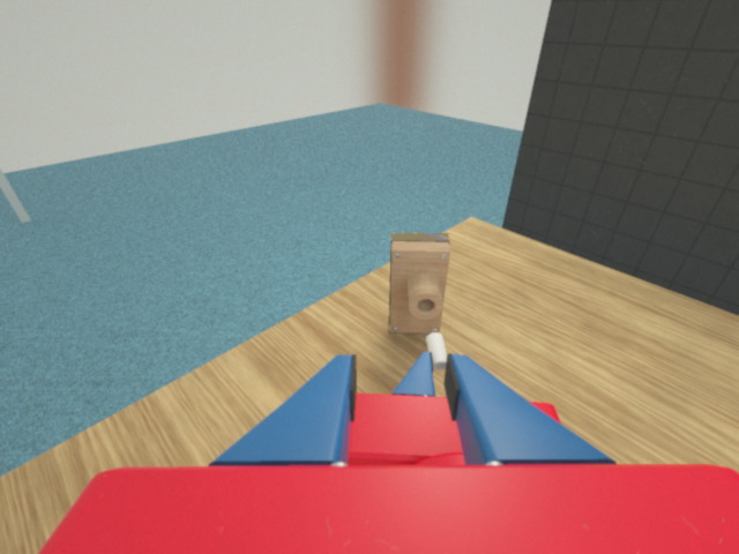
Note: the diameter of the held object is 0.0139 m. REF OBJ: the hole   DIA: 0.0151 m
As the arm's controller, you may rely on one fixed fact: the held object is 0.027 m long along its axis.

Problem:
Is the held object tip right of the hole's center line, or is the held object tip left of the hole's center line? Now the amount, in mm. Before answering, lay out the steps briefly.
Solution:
Leading end at (434, 337), hole at (426, 306)
Gap along the axis ≈ 29.7 mm
Pushed straight in, it lands at (431, 314)
Its miss has a component of 4.3 px right
Scale that way ≈ 1.11 px/mm
Offset = 4.3 / 1.11 = 3.9 mm
Final answer: Right, 3.9 mm
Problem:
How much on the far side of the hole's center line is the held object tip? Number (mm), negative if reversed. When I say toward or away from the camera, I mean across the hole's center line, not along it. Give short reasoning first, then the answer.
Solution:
Leading end at (434, 337), hole at (426, 306)
Gap along the axis ≈ 29.7 mm
Pushed straight in, it lands at (431, 314)
Its miss has a component of 8.4 px away from the camera
Scale that way ≈ 0.85 px/mm
Offset = 8.4 / 0.85 = 9.9 mm
Final answer: +9.9
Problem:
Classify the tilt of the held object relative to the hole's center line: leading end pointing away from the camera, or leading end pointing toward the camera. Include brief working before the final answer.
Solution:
Leading end at (434, 337)
20 mm back along its center line: (438, 357)
If it were straight, that would be at (436, 355)
The difference has a component of 3.4 px away from the camera
At about 0.86 px/mm, that's 3.4 / 0.86 = 4.0 mm
Its rear end leans asin(4.0 / 20) = 12° that way, so its leading end points toward the camera
Final answer: Toward
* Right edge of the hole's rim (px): (434, 305)
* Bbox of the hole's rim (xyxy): [417, 300, 434, 313]
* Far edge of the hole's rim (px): (426, 312)
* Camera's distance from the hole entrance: 33.8 cm
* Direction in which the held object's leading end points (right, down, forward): [-0.08, -0.71, 0.70]
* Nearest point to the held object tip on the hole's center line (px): (428, 329)
